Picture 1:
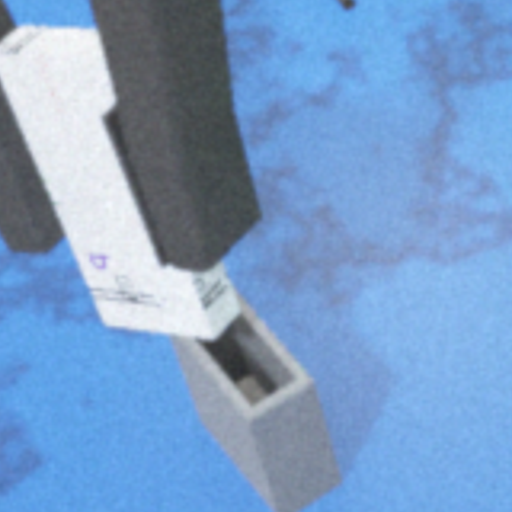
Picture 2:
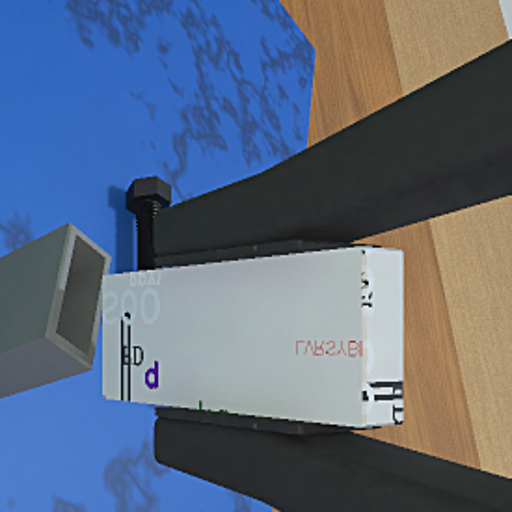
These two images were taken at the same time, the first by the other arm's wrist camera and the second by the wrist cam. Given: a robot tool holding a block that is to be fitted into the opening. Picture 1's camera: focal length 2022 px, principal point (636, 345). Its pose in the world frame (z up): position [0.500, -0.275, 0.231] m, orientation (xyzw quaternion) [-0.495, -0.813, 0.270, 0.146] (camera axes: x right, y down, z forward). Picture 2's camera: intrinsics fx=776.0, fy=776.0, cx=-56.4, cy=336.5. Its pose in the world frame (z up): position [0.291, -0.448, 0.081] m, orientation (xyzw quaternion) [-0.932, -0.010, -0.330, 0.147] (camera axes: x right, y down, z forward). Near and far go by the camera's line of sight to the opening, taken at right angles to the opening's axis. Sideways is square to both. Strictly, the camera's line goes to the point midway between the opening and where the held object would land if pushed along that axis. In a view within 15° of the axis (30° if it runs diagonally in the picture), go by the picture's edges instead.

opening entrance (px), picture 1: (236, 347)
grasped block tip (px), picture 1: (173, 319)
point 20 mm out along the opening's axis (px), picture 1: (207, 259)
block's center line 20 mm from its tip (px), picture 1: (124, 198)
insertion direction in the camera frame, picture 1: [0.03, 0.58, 0.81]
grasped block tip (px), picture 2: (118, 336)
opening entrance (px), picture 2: (82, 293)
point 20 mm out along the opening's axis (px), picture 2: (187, 250)
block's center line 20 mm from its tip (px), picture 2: (215, 336)
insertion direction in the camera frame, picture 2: [-0.62, 0.27, 0.74]
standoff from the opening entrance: 4.2 mm
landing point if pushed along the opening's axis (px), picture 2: (97, 344)
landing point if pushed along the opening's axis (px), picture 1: (179, 337)

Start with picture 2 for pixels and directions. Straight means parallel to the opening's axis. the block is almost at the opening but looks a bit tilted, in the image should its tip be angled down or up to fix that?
its tip should be angled down.

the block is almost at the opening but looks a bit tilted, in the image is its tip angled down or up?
its tip is angled up.

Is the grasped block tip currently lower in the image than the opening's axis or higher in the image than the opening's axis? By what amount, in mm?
8.5 mm lower

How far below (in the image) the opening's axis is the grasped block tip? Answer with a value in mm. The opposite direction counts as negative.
+8.5

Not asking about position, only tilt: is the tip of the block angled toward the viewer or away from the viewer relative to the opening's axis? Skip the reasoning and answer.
away

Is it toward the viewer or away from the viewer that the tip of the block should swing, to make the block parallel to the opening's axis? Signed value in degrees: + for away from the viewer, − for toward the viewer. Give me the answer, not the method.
-17

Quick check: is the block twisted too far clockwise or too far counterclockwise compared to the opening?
counterclockwise

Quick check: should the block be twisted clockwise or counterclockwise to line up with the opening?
clockwise
